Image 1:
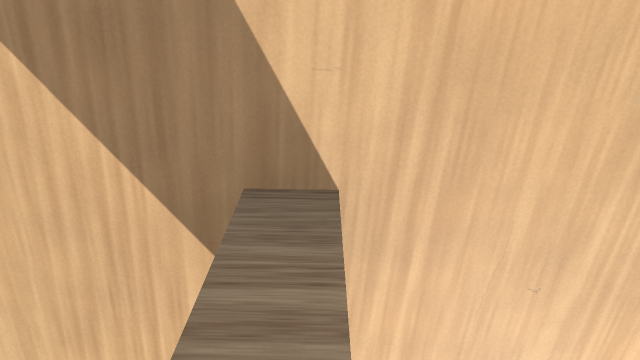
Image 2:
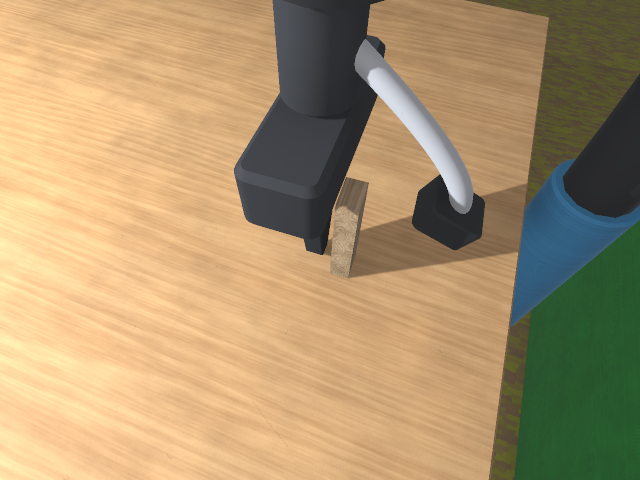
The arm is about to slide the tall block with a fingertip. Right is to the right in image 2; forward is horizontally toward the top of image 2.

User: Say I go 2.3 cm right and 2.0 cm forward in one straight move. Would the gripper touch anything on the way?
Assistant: Yes.
